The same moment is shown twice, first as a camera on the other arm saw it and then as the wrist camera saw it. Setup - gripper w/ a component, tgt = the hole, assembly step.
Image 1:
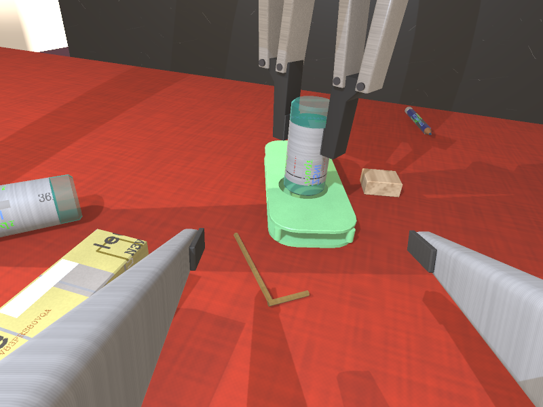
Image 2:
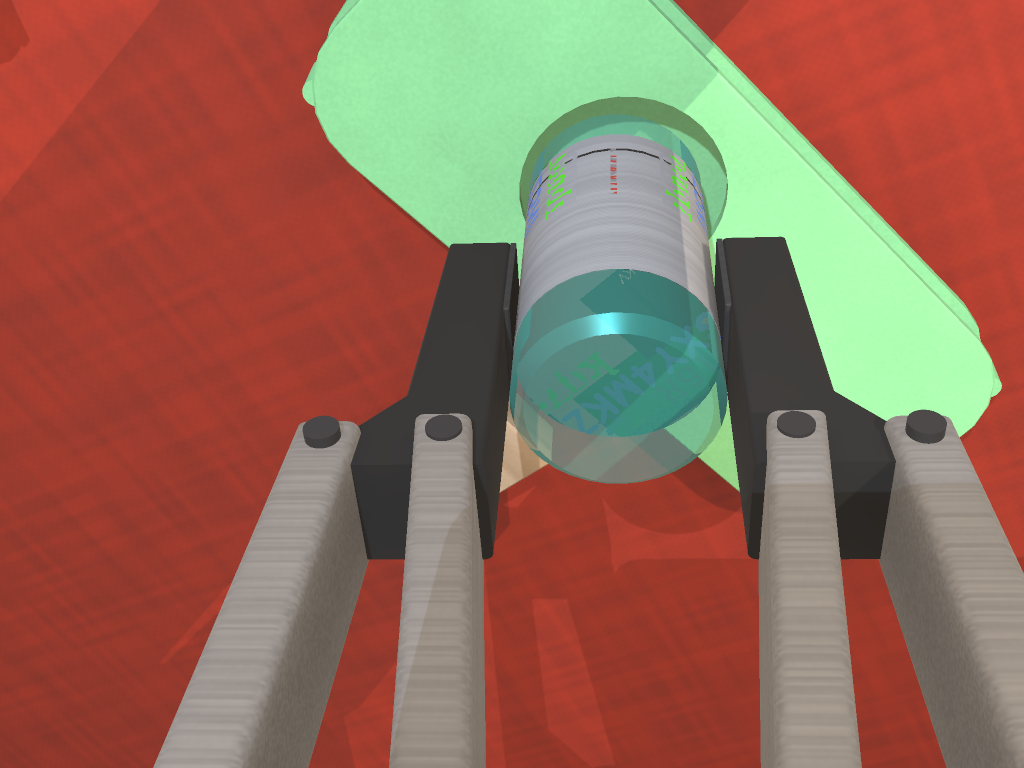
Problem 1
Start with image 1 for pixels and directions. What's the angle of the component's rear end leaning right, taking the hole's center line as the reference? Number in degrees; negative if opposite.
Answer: 0
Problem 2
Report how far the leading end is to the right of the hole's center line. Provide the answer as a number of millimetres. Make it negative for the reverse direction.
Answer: 0.5
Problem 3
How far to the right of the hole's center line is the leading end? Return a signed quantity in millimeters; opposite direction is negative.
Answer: 0.5
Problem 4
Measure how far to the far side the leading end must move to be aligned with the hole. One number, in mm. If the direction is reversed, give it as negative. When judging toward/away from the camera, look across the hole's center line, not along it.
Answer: 1.8
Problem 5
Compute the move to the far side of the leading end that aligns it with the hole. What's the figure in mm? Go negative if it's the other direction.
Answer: 1.8
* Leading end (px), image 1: (303, 186)
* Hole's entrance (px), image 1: (303, 185)
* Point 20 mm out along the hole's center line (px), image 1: (306, 161)
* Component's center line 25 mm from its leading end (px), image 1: (307, 156)
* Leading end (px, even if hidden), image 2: (614, 187)
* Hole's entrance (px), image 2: (622, 193)
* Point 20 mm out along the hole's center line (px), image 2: (624, 252)
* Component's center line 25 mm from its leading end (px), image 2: (615, 262)
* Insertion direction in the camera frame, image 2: [0.06, -0.61, 0.79]
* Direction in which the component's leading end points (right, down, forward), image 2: [0.06, -0.61, 0.79]
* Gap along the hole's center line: 0.2 mm
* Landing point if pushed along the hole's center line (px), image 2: (614, 187)
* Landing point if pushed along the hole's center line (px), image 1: (303, 187)
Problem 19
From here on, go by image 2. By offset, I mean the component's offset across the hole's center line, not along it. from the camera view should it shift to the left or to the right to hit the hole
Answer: to the right
